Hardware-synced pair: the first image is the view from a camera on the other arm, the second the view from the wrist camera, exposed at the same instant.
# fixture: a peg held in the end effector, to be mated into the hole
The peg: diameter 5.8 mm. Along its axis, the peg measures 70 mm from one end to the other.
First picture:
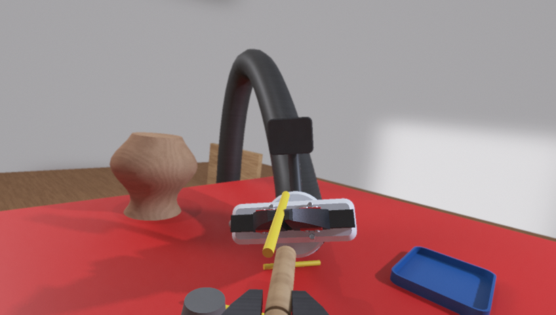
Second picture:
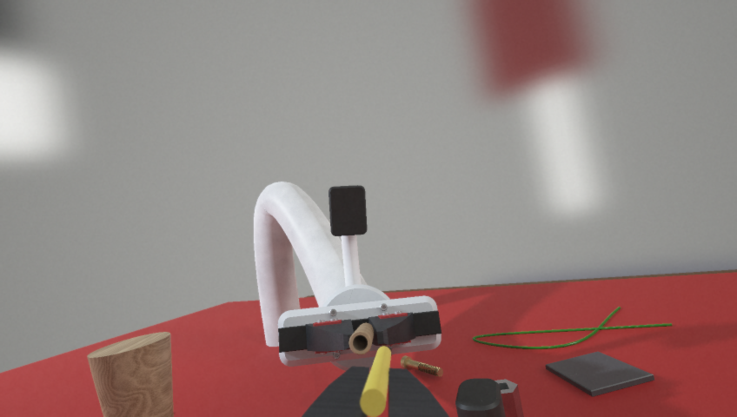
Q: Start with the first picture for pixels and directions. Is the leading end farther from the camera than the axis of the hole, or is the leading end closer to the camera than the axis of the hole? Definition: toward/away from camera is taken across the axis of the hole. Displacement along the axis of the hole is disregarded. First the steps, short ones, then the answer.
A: Leading end at (267,252), hole at (286,253)
Gap along the axis ≈ 5.4 mm
Pushed straight in, it lands at (266,259)
Its miss has a component of 10.0 px farther from the camera
Scale that way ≈ 1.69 px/mm
Offset = 10.0 / 1.69 = 5.9 mm
Answer: Farther

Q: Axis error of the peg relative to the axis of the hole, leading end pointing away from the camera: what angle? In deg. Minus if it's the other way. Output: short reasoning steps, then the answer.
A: Leading end at (267,252)
50 mm back along its center line: (281,207)
If it were straight, that would be at (278,206)
The difference has a component of 0.4 px farther from the camera
At about 1.3 px/mm, that's 0.4 / 1.3 = 0.3 mm
Its back end leans asin(0.3 / 50) = 0° that way
Answer: 0

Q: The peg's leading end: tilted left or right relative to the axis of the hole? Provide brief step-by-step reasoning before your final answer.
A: Leading end at (267,252)
50 mm back along its center line: (281,207)
If it were straight, that would be at (278,206)
The difference has a component of 3.3 px right
At about 1.46 px/mm, that's 3.3 / 1.46 = 2.3 mm
Its back end leans asin(2.3 / 50) = 3° that way, so its leading end points left
Answer: Left

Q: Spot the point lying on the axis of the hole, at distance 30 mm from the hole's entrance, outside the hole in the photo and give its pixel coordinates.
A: (290,221)

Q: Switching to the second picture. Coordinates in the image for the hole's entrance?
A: (360,342)

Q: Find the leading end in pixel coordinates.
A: (384,353)

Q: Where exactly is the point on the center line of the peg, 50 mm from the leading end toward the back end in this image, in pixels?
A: (377,381)

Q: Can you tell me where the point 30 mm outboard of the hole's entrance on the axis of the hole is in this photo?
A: (355,352)

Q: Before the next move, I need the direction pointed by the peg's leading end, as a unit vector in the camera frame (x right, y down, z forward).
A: [0.08, 0.23, 0.97]

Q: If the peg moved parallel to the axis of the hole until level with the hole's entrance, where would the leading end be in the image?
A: (383,351)
